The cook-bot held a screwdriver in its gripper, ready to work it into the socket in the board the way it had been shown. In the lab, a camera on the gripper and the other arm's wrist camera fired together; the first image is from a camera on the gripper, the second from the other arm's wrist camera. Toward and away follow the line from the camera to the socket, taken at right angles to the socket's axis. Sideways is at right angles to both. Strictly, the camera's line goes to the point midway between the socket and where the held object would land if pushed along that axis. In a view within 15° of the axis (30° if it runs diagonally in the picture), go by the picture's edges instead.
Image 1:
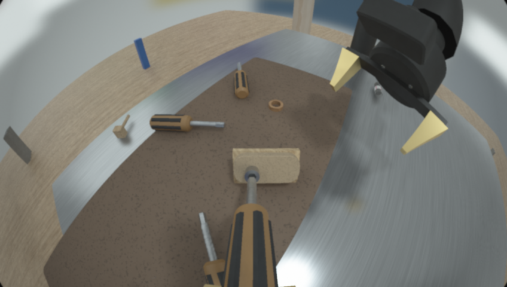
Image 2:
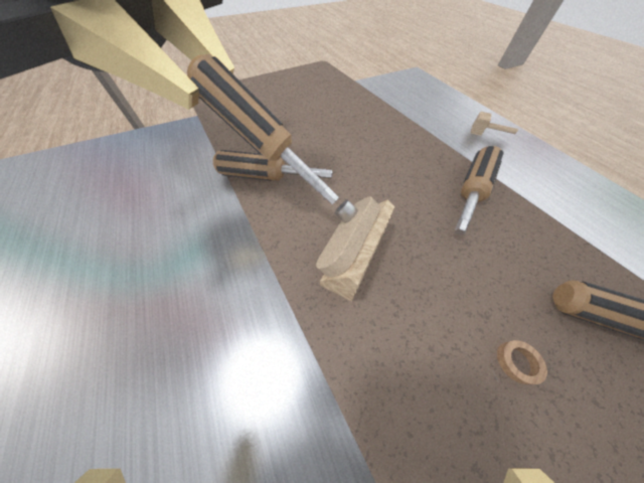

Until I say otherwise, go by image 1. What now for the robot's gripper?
It's lined up and straight, so push it straight in.
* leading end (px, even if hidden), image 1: x=251, y=180
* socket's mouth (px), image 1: x=252, y=177
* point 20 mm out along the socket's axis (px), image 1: x=251, y=189
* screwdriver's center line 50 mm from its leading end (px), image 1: x=251, y=222
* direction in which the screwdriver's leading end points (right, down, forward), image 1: [0.00, -0.28, 0.96]
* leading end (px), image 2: x=335, y=201
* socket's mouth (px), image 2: x=341, y=206
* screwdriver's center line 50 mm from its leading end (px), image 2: x=274, y=142
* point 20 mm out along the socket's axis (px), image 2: x=318, y=185
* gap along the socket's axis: 5.5 mm
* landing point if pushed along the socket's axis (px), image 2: x=341, y=206
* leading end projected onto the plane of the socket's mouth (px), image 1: x=251, y=177
